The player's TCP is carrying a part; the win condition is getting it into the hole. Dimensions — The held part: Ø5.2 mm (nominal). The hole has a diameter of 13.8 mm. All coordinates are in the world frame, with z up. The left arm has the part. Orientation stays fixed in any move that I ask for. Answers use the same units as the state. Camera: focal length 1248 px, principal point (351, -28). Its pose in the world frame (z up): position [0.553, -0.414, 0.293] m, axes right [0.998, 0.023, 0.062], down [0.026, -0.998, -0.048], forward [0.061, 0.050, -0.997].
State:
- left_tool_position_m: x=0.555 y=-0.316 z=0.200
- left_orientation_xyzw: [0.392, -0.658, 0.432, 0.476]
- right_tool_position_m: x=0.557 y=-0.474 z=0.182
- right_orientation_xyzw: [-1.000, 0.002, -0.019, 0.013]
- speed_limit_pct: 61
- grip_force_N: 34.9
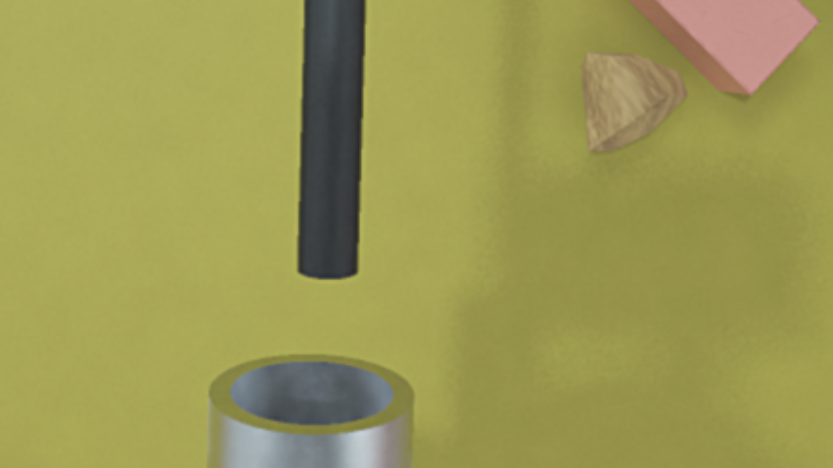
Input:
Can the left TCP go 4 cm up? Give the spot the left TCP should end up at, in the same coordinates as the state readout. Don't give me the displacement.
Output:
x=0.555 y=-0.316 z=0.240
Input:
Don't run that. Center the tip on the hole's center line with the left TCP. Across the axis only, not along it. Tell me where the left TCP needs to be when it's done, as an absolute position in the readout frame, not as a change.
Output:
x=0.554 y=-0.316 z=0.199
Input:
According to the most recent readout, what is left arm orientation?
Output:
[0.392, -0.658, 0.432, 0.476]
